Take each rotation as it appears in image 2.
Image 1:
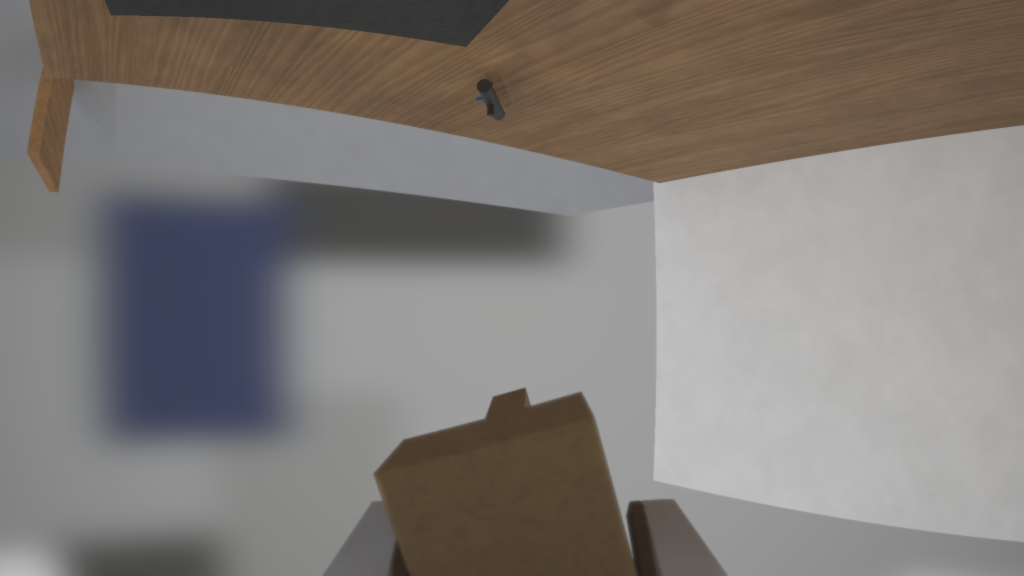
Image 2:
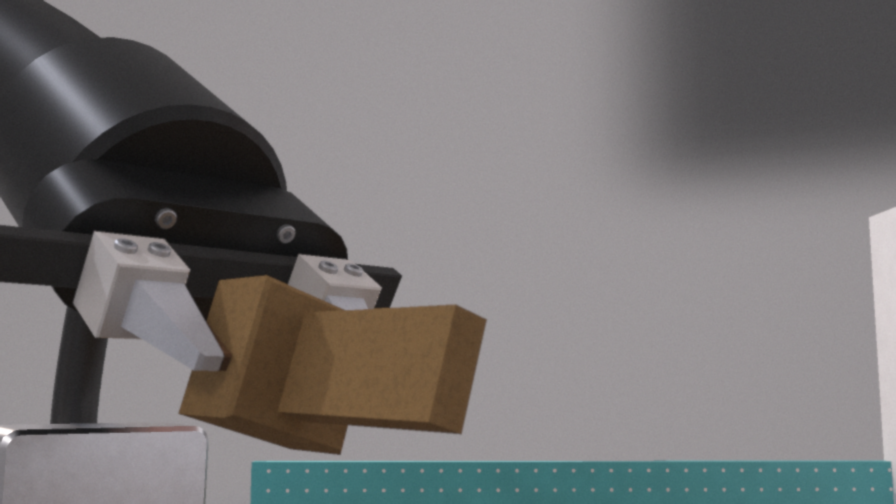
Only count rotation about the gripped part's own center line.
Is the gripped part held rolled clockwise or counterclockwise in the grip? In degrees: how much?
clockwise, 16°
